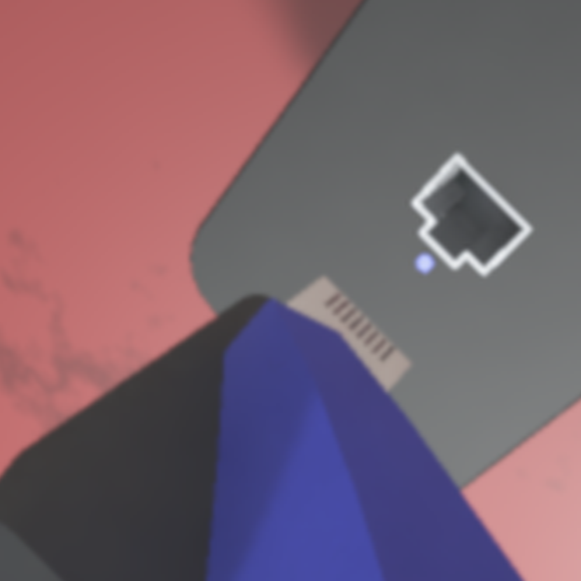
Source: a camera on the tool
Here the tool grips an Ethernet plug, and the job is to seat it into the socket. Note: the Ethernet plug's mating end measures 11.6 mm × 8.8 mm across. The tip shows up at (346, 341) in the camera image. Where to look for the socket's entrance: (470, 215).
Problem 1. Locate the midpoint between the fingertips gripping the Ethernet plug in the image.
(206, 413)
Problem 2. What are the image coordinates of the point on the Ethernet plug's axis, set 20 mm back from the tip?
(256, 425)
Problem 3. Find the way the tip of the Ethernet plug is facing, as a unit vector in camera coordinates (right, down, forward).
[0.47, -0.47, 0.75]
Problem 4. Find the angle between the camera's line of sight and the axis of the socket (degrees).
20
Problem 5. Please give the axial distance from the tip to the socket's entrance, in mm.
44
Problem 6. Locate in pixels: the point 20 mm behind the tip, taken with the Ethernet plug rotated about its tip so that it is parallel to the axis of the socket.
(253, 428)
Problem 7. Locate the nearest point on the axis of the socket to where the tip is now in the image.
(341, 333)
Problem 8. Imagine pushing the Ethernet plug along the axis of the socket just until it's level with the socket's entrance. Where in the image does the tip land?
(474, 222)
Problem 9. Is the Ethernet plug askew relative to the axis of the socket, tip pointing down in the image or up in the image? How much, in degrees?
1° down
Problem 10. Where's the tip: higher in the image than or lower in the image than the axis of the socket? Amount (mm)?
1 mm lower
